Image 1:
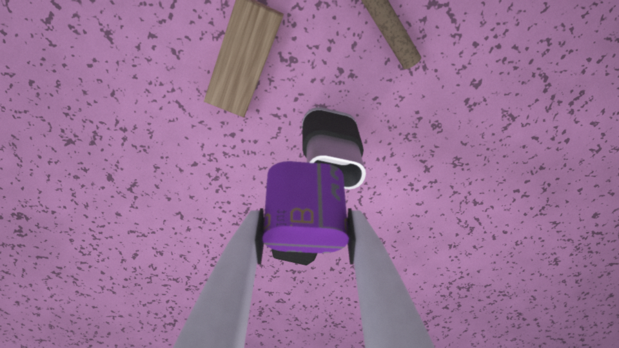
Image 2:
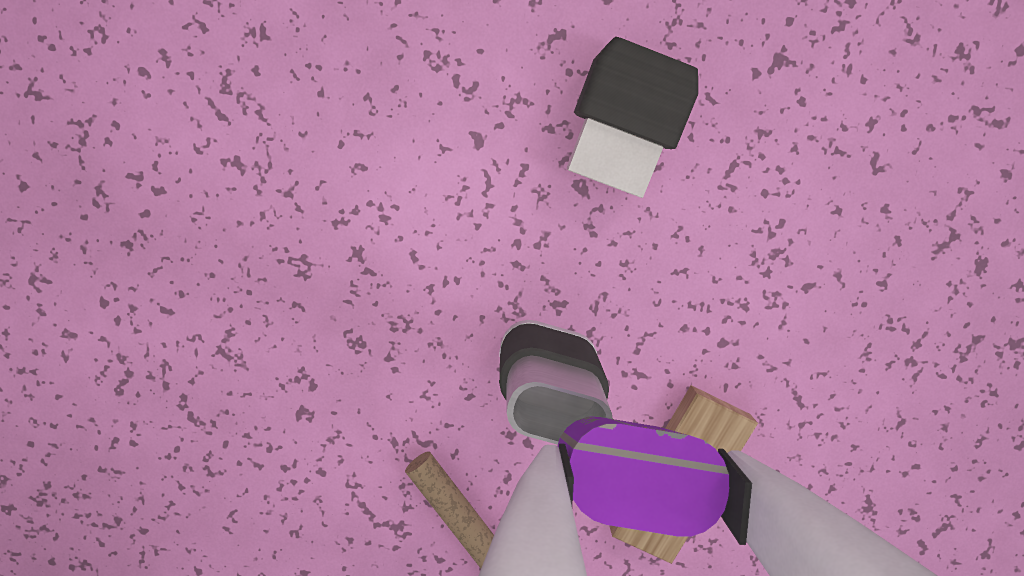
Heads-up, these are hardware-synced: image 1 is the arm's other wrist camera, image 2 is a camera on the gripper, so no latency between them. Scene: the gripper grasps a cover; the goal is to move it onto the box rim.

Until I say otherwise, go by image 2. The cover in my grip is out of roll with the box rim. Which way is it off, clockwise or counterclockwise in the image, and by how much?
Counterclockwise, by 6.9°.

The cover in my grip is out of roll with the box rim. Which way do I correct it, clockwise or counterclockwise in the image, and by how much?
Clockwise, by 6.9°.
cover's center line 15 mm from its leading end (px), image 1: (305, 207)

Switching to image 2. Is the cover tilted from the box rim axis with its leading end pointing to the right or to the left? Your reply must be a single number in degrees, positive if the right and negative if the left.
-6.1
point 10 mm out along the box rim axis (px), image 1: (338, 185)

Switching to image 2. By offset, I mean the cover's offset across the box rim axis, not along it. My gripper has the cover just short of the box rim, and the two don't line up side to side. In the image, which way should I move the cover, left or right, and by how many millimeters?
Left, 11 mm
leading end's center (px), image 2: (621, 462)
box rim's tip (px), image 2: (560, 416)
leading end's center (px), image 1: (305, 176)
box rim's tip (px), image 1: (336, 172)

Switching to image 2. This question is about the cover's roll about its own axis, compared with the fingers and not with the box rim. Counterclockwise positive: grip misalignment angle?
-7.3°

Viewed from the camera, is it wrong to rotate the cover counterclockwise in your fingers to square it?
No
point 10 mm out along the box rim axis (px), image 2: (563, 433)
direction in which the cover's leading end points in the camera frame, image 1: [-0.01, -0.79, 0.62]

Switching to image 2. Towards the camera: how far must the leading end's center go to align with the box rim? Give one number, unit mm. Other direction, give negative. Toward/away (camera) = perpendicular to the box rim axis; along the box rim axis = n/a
+10

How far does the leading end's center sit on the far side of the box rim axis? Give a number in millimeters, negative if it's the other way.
+10

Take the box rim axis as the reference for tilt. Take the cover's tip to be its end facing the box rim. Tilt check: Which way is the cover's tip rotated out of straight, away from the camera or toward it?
The tip is rotated 19.0° away from the camera.

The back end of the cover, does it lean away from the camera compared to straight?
No
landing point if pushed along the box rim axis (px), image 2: (614, 440)
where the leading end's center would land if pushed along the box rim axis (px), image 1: (305, 162)
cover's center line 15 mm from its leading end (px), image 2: (634, 470)
